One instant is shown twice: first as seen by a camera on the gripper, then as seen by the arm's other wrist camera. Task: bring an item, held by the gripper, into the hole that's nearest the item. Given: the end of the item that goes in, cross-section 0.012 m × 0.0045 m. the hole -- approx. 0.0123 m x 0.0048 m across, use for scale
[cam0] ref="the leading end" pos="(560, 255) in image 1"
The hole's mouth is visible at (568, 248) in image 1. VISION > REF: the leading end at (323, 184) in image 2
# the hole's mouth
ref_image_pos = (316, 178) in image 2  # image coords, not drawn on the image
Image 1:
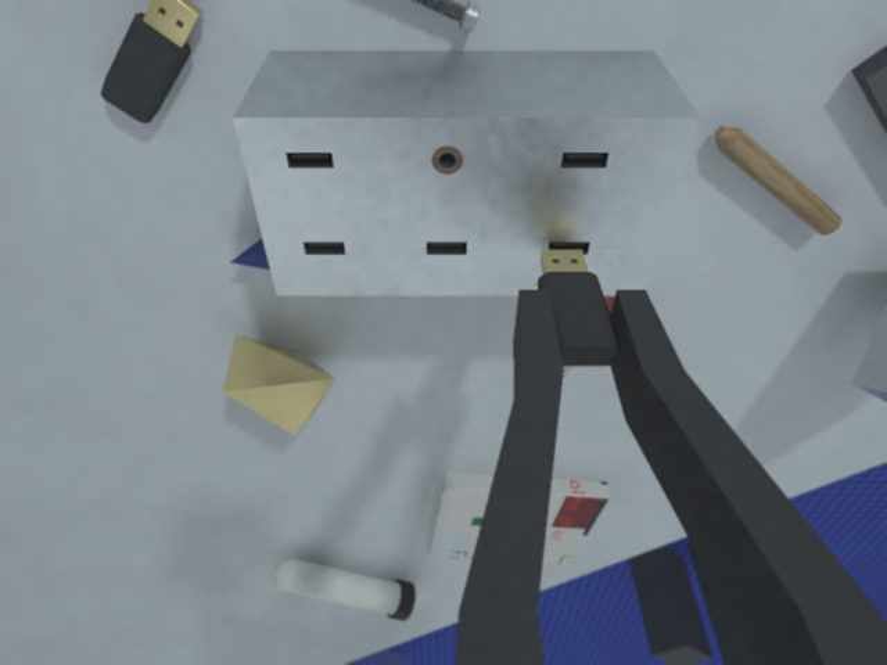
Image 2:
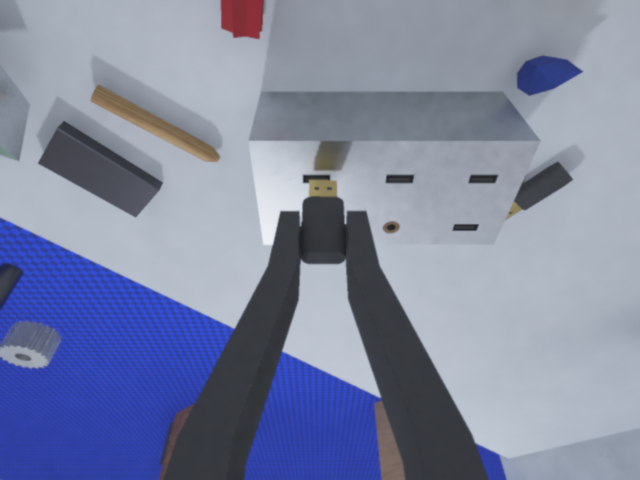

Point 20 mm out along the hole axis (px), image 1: (579, 292)
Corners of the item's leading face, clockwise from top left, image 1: (541, 249), (582, 249), (580, 262), (539, 262)
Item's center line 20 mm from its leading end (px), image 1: (572, 299)
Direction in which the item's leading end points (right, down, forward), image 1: [0.00, -0.66, 0.75]
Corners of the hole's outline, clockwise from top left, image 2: (302, 174), (330, 174), (330, 183), (302, 183)
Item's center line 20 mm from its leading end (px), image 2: (323, 215)
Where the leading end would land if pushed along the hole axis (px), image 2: (323, 178)
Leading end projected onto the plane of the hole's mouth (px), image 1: (559, 248)

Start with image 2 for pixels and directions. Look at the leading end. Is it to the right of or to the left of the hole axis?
Right

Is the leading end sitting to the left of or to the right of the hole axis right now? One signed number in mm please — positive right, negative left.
2.9

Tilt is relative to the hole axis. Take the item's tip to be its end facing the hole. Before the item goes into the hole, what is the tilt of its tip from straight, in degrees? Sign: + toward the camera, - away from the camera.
+2.2°

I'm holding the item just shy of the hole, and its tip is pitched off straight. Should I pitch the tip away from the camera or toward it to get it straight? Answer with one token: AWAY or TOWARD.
AWAY

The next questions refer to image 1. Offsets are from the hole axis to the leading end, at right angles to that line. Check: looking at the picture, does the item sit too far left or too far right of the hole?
Too far left

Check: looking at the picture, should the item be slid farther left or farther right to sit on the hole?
Farther right

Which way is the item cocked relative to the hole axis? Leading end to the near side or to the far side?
Far side
